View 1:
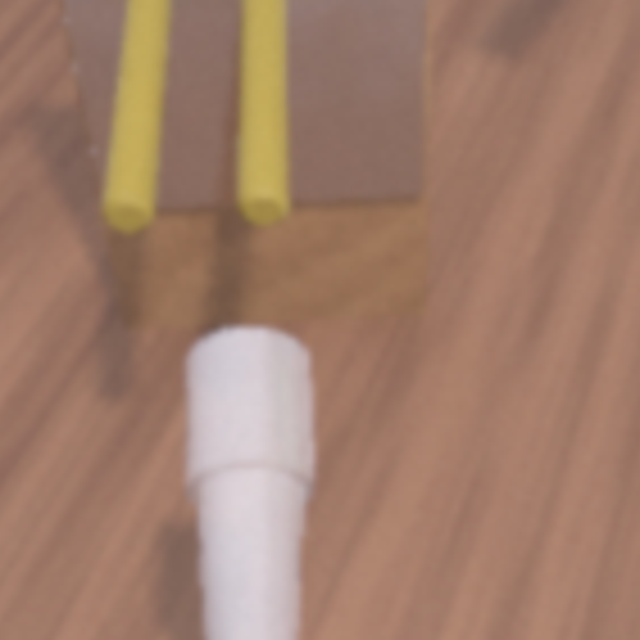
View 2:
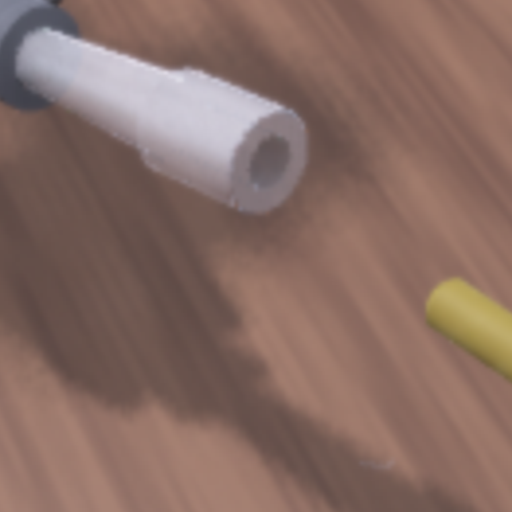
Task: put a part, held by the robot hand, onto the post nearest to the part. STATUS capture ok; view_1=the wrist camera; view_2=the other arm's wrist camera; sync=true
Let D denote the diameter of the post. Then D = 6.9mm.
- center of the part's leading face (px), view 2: [269, 162]
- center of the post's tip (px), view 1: [263, 211]
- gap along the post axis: 29.9 mm
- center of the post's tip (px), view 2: [438, 298]
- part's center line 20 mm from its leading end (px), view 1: [250, 509]
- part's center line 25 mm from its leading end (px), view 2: [140, 104]
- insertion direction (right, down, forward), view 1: [-0.04, -0.73, 0.69]
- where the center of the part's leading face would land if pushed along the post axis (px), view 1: [250, 203]
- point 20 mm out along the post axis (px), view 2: [317, 216]

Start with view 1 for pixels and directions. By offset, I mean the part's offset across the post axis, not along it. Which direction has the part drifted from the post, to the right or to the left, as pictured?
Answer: It has drifted to the left.
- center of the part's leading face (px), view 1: [248, 360]
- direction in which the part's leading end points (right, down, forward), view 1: [-0.05, -0.86, 0.51]
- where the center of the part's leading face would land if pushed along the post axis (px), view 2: [448, 282]
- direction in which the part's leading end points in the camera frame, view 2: [0.71, 0.34, -0.62]

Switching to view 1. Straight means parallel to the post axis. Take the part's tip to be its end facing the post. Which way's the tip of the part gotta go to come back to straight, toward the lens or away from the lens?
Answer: Away

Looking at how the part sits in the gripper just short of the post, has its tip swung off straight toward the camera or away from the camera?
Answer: Its tip has swung 13° toward the camera.
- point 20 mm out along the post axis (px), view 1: [263, 312]

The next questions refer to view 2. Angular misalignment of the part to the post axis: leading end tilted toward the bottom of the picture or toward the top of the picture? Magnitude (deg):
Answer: 7° up
